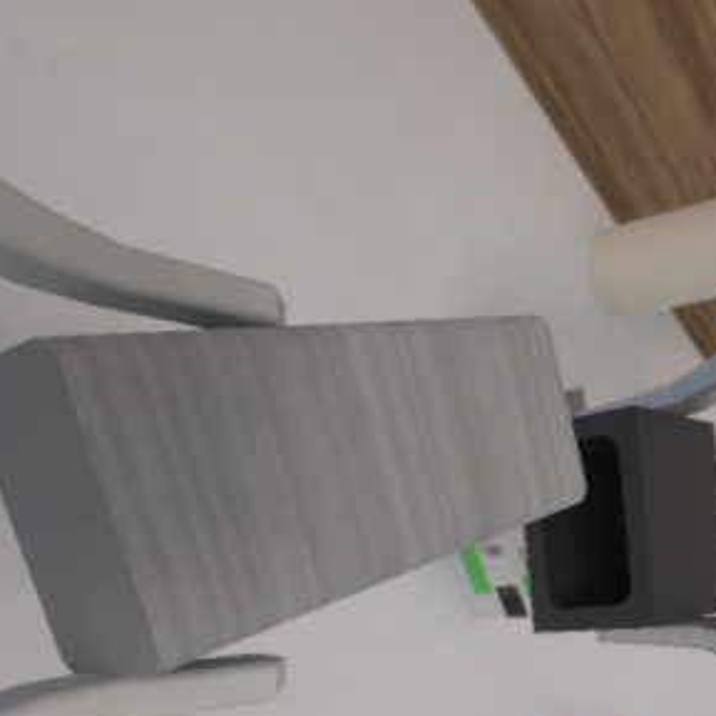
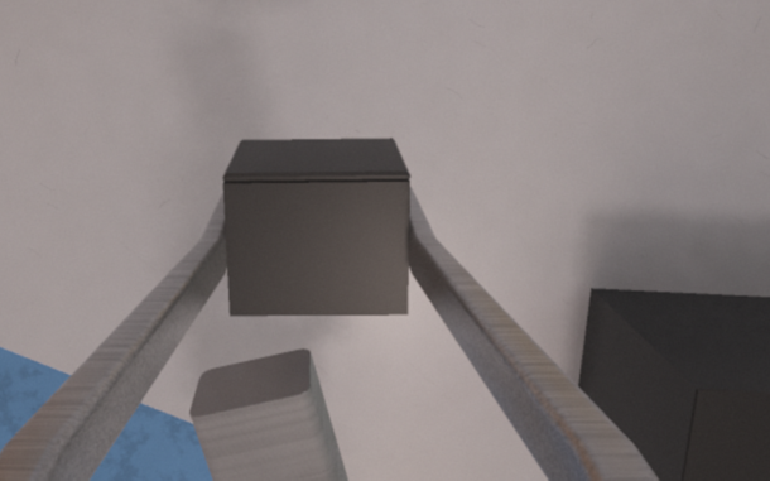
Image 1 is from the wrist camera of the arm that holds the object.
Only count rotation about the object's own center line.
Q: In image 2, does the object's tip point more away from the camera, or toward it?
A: Toward
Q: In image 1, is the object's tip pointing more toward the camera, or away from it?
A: Away
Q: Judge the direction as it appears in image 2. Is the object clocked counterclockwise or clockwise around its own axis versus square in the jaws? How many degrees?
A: 5 degrees clockwise
